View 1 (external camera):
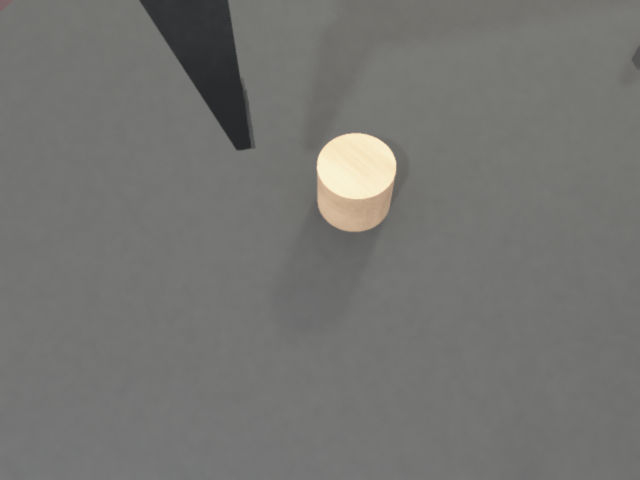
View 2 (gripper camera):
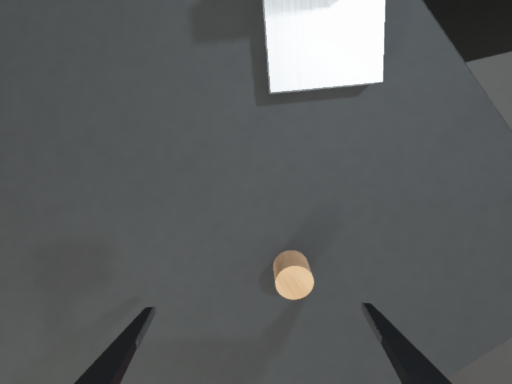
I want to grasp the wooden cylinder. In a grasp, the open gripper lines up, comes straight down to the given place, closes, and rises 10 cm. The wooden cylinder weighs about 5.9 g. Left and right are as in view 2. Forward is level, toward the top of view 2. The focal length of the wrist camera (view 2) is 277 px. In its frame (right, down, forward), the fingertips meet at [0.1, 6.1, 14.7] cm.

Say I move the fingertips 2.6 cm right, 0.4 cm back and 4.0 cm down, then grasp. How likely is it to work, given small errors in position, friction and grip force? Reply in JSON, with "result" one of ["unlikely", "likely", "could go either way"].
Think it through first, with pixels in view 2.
Open fingertips: [214, 273] and [376, 270]
Their height above the table: 1.0 cm
Way in: clear.
The fingers overlap it by 1.1 cm from their tips.
Width at the pads: 2.4 cm
Once gripped, the pads press on it head-on.
Weight: about 5.9 g
Center of mass: [292, 274], 0.2 cm horizontally from the middle of where it's gripped
The pads can hold that.
Answer: {"result": "likely"}

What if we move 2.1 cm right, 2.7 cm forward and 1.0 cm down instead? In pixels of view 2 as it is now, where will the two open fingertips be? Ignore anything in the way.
[195, 254] and [397, 250]

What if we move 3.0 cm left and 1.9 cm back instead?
[103, 339] and [301, 335]
